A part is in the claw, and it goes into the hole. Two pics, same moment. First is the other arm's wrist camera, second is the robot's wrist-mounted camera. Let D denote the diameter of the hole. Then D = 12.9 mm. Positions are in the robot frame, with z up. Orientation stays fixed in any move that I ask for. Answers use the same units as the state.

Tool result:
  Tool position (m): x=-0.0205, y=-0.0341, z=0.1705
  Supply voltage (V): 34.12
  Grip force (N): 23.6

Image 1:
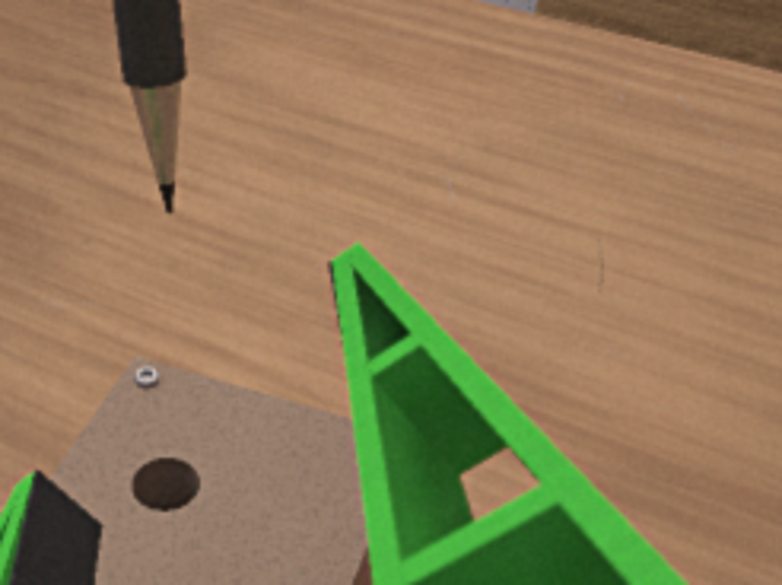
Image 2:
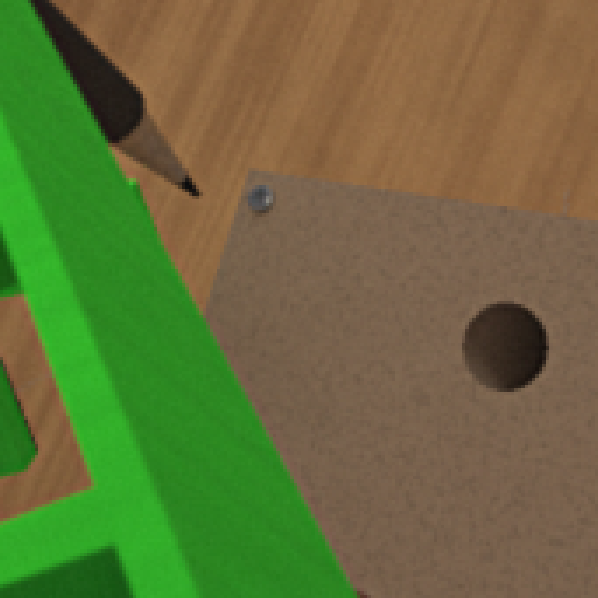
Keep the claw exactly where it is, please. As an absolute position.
x=-0.0205, y=-0.0341, z=0.1705

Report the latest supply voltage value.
34.12 V

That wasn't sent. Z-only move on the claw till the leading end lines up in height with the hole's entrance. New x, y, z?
x=-0.0205, y=-0.0341, z=0.1068
